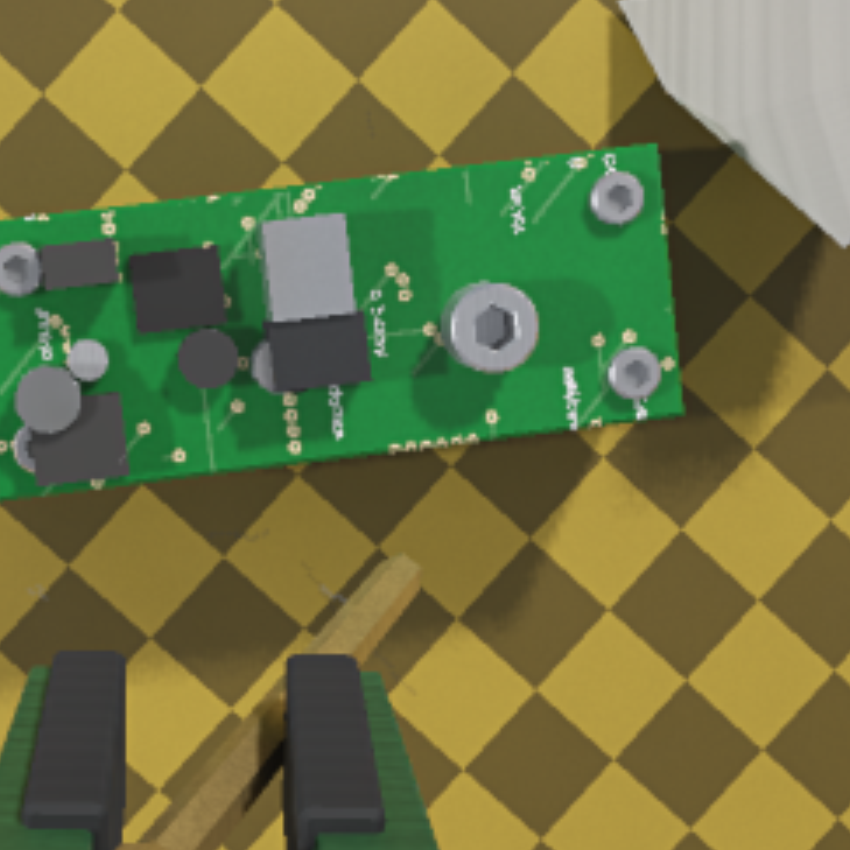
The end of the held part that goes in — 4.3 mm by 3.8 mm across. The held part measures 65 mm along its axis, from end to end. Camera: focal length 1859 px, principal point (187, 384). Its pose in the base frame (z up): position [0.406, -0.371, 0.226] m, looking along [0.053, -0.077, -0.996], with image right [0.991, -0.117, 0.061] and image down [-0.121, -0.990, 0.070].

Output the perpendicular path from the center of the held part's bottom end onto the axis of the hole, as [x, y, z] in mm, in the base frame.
[17.0, 19.9, 0.0]
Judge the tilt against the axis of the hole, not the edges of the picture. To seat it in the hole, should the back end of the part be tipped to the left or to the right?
right
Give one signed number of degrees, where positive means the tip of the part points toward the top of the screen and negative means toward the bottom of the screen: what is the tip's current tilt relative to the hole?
9
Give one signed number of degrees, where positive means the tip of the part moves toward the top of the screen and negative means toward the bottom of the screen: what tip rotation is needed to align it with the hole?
-9
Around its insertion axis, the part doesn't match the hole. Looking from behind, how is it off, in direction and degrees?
Clockwise by 9°
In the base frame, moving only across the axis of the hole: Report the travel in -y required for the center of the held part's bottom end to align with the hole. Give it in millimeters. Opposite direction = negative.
-20
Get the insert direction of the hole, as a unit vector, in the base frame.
[0.00, 0.00, -1.00]
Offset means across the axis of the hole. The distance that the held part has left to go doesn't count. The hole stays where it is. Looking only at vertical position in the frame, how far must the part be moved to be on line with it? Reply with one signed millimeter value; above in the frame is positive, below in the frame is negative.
+22 mm
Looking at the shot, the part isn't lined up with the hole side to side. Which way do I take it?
Right
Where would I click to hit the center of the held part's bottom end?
(401, 574)
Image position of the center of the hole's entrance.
(495, 328)
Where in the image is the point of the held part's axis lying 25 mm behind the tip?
(322, 670)
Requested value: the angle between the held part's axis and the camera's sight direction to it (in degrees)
23
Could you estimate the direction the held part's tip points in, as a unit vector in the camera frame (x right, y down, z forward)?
[0.36, -0.21, 0.91]
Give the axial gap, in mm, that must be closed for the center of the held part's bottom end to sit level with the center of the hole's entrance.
Hard to tell when looking along the axis: roughly 11 to 32 mm. A side view would settle it.
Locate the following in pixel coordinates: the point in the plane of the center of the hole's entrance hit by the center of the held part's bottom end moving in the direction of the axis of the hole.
(358, 532)
